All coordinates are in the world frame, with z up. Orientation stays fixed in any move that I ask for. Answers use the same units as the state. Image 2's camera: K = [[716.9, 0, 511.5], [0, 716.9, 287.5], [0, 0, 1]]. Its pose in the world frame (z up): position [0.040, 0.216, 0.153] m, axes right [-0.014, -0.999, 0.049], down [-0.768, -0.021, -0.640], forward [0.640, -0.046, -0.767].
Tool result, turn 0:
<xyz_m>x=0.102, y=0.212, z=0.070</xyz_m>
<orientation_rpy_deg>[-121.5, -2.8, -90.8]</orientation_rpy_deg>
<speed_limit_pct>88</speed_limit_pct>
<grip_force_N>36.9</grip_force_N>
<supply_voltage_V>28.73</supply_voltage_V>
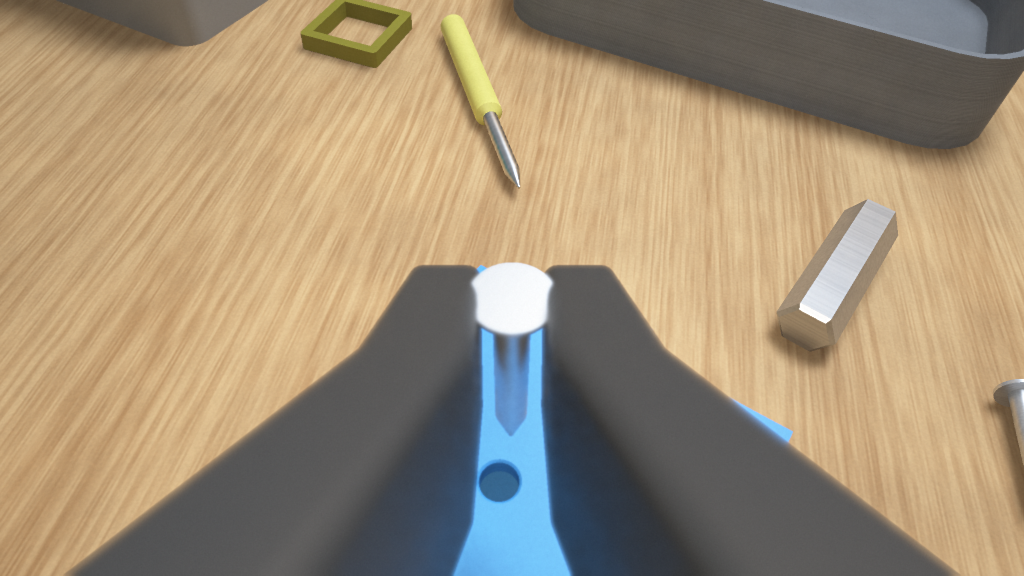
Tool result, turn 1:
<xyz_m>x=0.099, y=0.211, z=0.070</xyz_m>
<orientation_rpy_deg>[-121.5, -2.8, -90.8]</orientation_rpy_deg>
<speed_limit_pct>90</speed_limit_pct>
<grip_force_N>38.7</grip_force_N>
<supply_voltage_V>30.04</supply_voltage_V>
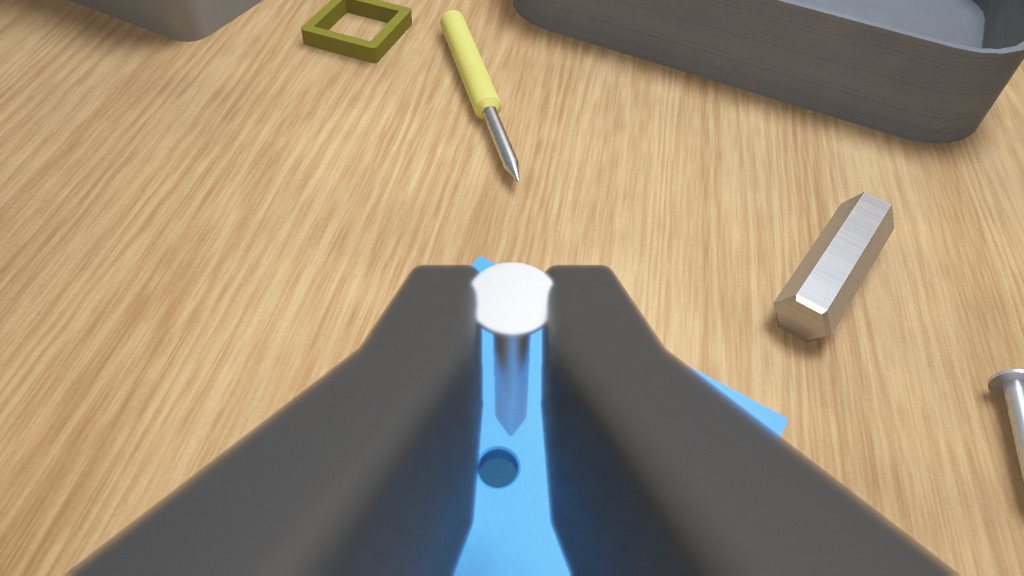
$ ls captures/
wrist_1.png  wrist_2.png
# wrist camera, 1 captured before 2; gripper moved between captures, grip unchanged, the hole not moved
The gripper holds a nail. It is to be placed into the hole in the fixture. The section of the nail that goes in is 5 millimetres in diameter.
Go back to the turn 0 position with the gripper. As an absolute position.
x=0.102, y=0.212, z=0.070

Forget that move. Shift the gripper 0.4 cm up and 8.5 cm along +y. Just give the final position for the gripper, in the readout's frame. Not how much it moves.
x=0.099, y=0.296, z=0.074
